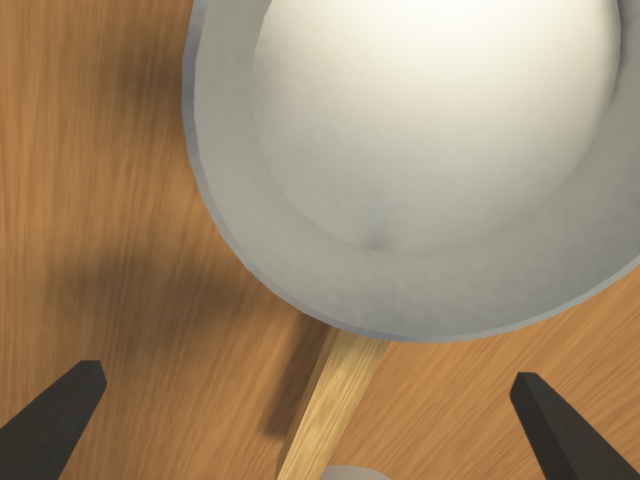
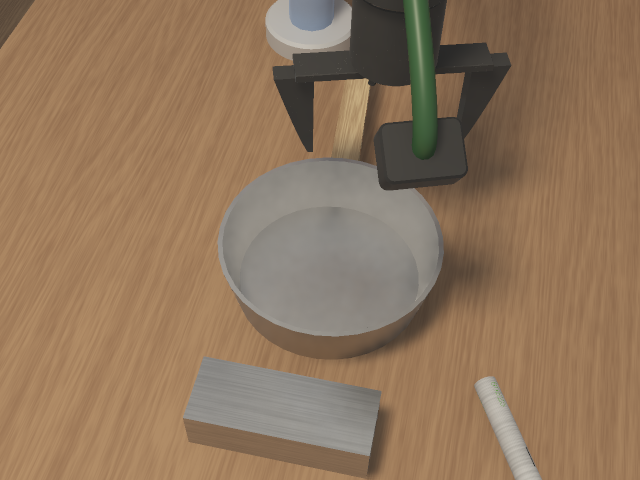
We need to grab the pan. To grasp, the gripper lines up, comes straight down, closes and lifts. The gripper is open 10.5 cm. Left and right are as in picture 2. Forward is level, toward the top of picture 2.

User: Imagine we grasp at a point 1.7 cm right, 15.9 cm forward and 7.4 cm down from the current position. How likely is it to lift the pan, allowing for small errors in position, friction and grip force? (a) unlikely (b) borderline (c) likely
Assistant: a
